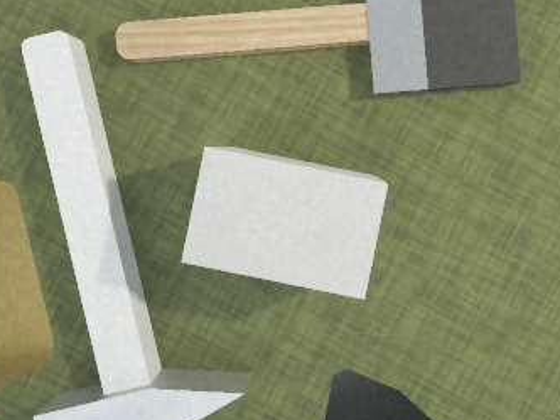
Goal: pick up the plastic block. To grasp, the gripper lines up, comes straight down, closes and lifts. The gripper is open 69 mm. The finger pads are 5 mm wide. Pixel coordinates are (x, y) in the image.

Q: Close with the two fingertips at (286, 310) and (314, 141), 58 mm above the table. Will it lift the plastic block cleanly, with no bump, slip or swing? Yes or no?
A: Yes
